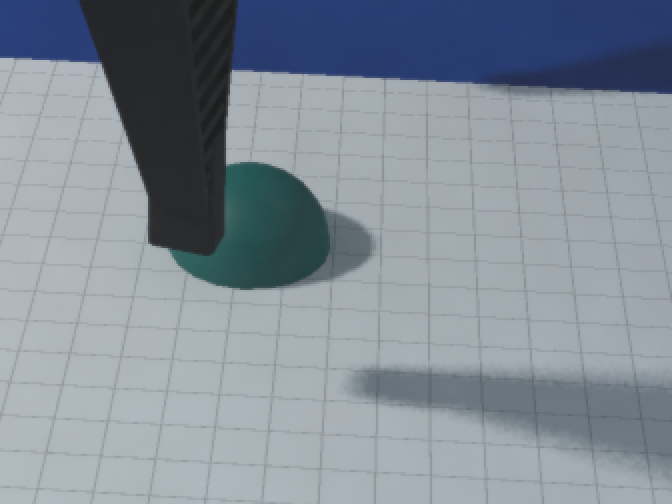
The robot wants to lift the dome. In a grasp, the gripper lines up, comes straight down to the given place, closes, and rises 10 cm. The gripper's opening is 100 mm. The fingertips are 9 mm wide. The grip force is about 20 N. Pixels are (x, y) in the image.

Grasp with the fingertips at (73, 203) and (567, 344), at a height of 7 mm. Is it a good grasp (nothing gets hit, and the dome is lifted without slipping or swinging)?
No.
